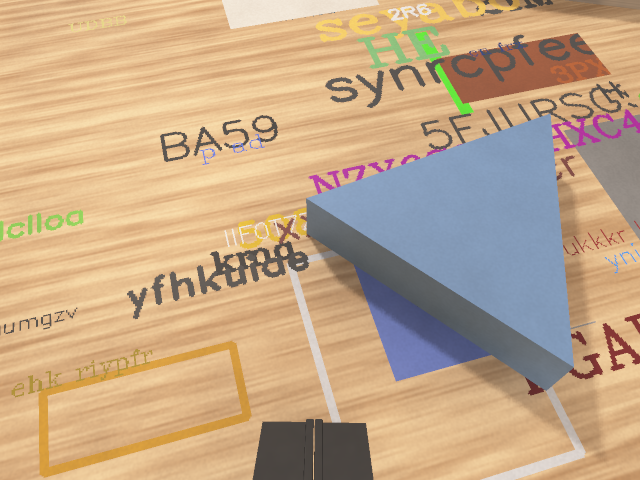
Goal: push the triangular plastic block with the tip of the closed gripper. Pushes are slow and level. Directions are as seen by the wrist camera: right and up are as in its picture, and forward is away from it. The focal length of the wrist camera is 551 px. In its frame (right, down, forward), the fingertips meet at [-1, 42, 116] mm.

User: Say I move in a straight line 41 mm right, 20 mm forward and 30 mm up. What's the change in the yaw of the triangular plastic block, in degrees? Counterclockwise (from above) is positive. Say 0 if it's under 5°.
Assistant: 23
